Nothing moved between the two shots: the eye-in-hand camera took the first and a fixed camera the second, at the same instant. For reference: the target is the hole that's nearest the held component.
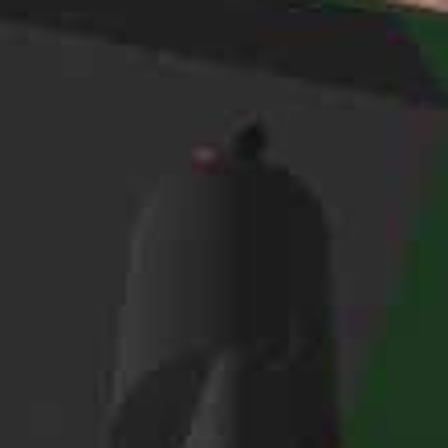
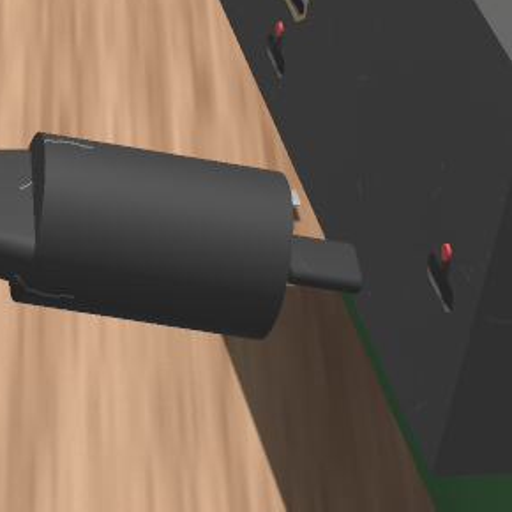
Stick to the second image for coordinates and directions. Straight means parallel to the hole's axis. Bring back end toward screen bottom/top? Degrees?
Toward screen bottom, 10°
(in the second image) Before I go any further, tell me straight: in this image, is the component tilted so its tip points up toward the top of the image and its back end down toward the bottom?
No
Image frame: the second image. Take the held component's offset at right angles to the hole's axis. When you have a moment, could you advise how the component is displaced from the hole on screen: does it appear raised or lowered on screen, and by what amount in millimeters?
Raised, 1.7 mm
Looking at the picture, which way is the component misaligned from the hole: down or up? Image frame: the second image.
Up
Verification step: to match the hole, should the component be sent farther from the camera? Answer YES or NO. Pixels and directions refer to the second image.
YES
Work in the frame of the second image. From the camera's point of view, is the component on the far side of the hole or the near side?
The near side
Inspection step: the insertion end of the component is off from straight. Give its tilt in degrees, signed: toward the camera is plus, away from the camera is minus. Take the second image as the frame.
2°
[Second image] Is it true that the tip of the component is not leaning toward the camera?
No
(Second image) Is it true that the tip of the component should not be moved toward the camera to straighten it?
Yes
